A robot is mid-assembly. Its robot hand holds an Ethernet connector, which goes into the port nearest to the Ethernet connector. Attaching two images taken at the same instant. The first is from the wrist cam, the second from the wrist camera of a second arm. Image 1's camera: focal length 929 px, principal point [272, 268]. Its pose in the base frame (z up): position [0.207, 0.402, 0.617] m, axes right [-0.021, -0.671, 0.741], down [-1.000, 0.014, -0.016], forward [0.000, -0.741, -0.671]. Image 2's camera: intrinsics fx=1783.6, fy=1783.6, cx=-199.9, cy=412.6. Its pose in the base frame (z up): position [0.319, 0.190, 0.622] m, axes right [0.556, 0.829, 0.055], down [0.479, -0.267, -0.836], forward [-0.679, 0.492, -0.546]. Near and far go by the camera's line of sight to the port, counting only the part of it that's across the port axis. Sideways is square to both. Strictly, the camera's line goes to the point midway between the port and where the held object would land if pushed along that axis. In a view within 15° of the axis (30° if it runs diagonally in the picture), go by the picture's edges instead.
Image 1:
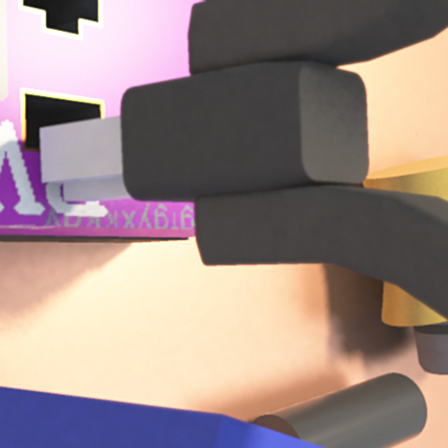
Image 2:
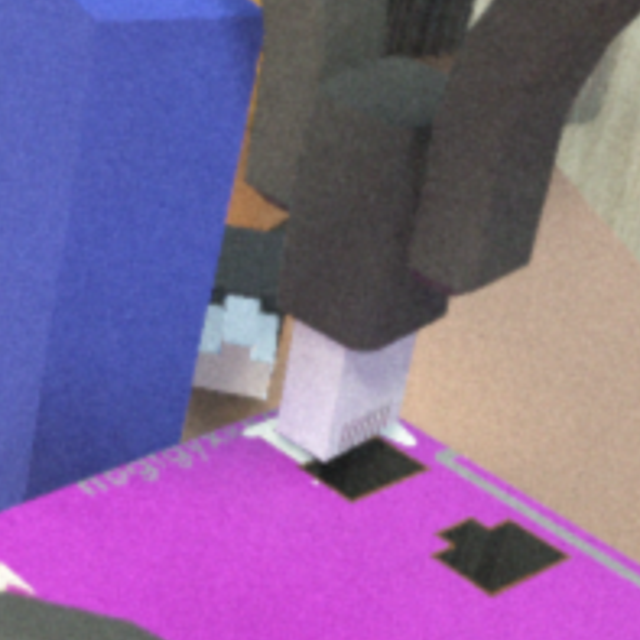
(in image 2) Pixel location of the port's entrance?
[364, 468]
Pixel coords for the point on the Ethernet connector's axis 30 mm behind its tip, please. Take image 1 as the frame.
[262, 133]
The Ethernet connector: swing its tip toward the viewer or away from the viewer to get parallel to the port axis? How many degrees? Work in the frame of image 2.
toward, 4°
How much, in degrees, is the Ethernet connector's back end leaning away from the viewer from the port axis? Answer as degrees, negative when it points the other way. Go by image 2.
-4
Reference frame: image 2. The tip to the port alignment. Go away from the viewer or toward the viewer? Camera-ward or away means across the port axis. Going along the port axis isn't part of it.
toward
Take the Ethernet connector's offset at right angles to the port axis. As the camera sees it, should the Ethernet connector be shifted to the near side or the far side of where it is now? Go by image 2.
the near side
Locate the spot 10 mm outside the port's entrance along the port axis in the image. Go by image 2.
[386, 388]
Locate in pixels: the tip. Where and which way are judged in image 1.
[76, 158]
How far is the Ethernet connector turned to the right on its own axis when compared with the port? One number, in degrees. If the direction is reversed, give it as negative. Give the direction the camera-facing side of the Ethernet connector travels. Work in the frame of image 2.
+2
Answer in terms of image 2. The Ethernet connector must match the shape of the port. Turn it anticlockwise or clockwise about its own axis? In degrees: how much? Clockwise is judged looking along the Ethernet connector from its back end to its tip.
clockwise, 2°
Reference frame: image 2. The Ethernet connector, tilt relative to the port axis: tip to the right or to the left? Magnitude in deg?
right, 3°
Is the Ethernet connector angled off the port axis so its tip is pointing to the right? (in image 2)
yes
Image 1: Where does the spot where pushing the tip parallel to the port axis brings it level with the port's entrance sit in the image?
[64, 159]
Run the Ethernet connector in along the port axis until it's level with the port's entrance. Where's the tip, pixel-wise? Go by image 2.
[332, 446]
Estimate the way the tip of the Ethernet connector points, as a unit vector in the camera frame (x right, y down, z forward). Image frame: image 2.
[0.02, 0.81, 0.59]
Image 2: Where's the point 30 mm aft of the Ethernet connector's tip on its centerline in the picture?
[384, 180]
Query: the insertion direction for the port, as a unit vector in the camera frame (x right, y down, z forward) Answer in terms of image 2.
[-0.05, 0.84, 0.55]
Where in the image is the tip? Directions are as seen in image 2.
[337, 428]
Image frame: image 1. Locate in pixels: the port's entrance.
[64, 124]
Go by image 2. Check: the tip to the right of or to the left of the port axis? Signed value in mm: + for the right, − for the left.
-4
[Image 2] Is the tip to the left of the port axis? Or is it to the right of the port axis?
left
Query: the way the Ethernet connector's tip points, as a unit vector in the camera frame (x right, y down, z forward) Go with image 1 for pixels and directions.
[-0.80, 0.02, 0.60]
